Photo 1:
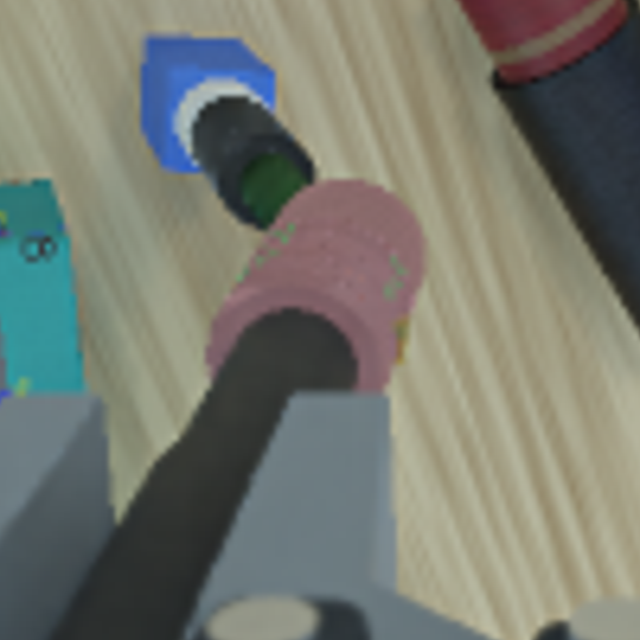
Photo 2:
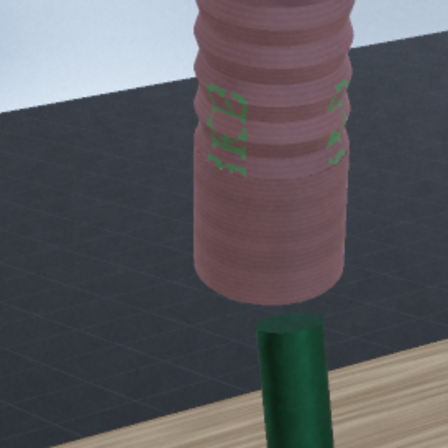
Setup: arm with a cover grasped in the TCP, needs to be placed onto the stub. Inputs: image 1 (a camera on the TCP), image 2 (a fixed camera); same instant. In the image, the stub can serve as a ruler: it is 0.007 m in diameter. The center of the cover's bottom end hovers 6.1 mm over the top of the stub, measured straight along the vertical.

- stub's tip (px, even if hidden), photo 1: (324, 251)
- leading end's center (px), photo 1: (348, 253)
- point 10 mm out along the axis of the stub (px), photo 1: (345, 278)
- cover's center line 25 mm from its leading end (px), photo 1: (308, 339)
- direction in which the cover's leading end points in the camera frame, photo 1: [0.00, -0.31, 0.95]
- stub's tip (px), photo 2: (289, 323)
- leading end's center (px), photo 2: (268, 264)
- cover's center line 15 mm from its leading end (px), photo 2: (271, 135)
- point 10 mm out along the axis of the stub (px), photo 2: (280, 227)
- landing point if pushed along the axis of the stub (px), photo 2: (274, 322)
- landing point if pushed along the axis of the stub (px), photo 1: (335, 238)
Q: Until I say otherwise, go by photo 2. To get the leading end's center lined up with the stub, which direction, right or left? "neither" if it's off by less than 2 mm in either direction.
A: neither
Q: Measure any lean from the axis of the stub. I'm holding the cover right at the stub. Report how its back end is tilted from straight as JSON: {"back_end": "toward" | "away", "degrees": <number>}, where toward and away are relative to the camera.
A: {"back_end": "toward", "degrees": 19}
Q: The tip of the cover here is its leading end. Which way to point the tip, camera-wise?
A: Toward the camera.
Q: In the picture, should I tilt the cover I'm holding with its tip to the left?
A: No
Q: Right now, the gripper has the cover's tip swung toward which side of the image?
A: Left
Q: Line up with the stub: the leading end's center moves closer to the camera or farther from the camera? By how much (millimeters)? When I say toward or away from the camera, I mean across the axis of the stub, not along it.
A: 1 mm closer
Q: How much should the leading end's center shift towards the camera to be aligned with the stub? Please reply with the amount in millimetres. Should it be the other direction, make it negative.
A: 1
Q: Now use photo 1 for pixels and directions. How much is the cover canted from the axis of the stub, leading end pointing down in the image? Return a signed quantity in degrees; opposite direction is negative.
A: -1
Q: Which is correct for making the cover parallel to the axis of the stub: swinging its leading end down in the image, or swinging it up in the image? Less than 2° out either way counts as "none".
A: none
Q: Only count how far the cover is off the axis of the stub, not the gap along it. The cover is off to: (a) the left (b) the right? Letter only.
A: b
